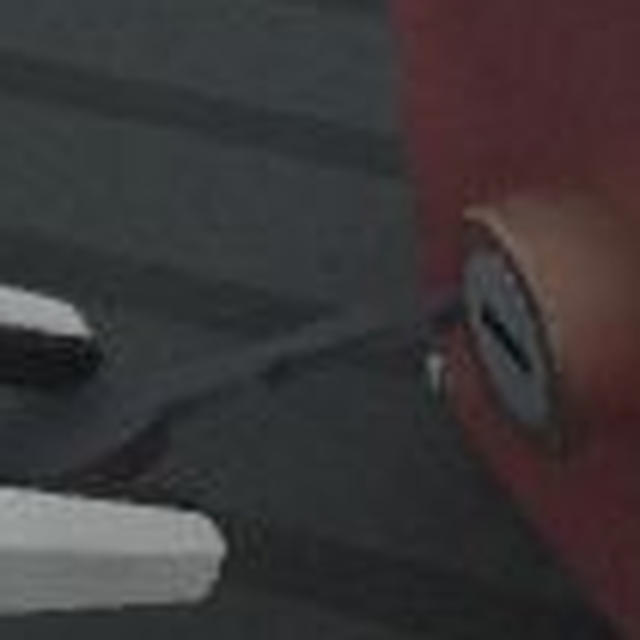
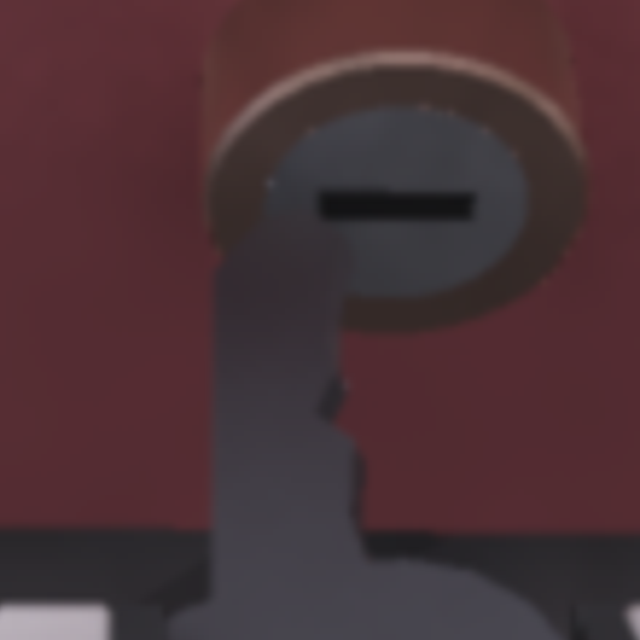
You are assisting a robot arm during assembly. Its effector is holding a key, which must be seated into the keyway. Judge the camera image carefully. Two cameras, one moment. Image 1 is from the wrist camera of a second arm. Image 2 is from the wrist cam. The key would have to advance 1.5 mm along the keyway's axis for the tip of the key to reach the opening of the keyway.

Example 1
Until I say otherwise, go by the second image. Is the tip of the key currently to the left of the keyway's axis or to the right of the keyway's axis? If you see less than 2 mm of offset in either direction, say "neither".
left
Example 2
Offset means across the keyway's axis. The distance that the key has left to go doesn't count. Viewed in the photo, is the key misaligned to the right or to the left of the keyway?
Left
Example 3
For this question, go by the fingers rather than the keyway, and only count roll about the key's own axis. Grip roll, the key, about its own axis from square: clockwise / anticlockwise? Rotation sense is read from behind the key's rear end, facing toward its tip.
anticlockwise
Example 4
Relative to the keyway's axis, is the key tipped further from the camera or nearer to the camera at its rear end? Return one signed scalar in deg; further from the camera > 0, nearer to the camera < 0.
0
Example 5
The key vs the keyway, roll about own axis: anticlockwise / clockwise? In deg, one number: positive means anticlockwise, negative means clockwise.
21
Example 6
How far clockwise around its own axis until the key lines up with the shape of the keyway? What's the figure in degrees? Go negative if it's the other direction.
21
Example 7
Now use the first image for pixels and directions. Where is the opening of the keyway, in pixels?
(505, 338)
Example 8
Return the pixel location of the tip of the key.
(455, 305)
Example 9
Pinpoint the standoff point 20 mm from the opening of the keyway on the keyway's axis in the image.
(257, 422)
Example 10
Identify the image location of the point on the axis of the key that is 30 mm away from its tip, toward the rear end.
(76, 430)
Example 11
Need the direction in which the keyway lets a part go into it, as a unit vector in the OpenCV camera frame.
[0.84, -0.31, 0.45]
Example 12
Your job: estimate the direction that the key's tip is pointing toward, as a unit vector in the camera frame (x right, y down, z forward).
[0.84, -0.31, 0.45]
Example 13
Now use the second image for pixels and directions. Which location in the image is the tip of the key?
(288, 224)
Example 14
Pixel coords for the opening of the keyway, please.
(396, 205)
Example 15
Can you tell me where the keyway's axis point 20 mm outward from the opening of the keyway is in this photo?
(420, 498)
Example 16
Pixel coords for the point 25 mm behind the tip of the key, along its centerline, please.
(301, 608)
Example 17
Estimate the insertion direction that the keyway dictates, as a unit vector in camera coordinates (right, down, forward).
[0.01, -0.64, 0.77]
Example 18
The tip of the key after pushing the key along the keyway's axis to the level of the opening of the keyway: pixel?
(288, 203)
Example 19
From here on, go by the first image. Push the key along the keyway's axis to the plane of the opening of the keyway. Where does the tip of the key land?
(473, 299)
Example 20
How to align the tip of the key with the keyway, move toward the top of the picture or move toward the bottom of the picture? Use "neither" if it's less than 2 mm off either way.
down
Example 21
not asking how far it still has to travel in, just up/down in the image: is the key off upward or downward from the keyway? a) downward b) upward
b
